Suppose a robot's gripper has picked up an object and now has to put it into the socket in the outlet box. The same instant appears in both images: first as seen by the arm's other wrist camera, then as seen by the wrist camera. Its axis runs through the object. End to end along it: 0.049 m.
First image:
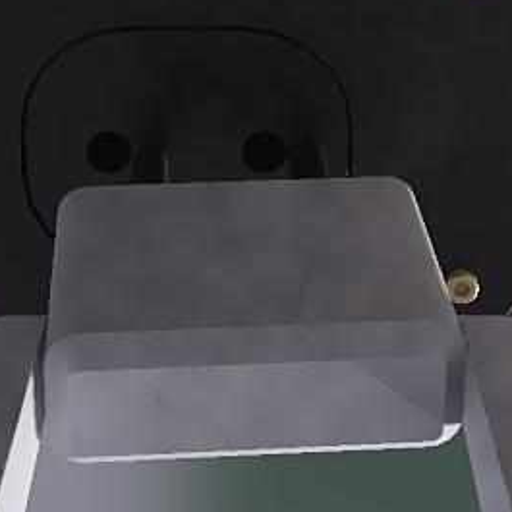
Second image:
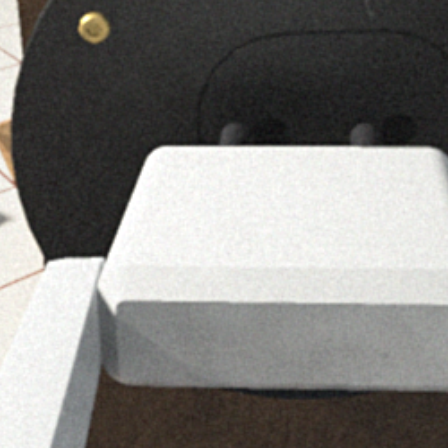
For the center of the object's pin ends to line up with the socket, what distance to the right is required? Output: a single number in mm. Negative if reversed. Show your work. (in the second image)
Tip at (300, 135), socket at (334, 132)
Gap along the axis ≈ 1.0 mm
Pushed straight in, it lands at (300, 132)
Its miss has a component of 33.4 px to the left
Scale that way ≈ 6.74 px/mm
Offset = 33.4 / 6.74 = 5.0 mm
Answer: 5.0
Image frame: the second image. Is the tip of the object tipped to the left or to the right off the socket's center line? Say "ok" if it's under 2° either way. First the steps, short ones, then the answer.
Tip at (300, 135)
30 mm back along its center line: (296, 242)
If it were straight, that would be at (315, 253)
The difference has a component of 17.0 px to the left
At about 8.53 px/mm, that's 17.0 / 8.53 = 2.0 mm
Its back end leans asin(2.0 / 30) = 4° that way, so its tip points to the right
Answer: Right
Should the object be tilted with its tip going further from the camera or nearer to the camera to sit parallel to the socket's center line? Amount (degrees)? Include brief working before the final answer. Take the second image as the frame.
If it were straight, the object would be seen about 27° from end-on
It's seen about 24° from end-on
Its back end leans 27 - 24 = 3° nearer to the camera, so its tip points further from the camera
Answer: Nearer, 3°
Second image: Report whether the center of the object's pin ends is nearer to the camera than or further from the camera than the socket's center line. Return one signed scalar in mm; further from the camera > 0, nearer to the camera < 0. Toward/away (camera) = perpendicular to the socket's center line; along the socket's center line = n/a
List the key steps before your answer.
The second image: tip at (300, 135), socket at (334, 132)
The first image: tip at (227, 157), socket at (186, 152)
Let g be the gap along the axis, d the offset away from the second image's camera, and s the offset to the right in the second image
s ≈ -5.0 mm
In the second image it looks -0.5 mm out along the axis: 0.46 g + 0.89 d + 0.03 s = -0.5
In the first image it looks 0.2 mm out along the axis: 0.41 g - 0.88 d + 0.22 s = 0.2
Solving: g = 1.1 mm, d = -1.0 mm
Answer: -1.0
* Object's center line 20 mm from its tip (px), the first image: (238, 243)
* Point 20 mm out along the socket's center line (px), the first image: (179, 228)
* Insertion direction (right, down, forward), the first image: [0.00, -0.23, 0.97]
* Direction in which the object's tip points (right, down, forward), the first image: [-0.07, -0.28, 0.96]
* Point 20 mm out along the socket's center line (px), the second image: (348, 204)
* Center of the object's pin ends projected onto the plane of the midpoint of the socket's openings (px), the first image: (227, 154)
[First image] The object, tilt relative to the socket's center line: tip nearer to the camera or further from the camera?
Nearer
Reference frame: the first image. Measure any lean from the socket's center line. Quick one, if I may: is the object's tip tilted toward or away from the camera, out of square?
Toward
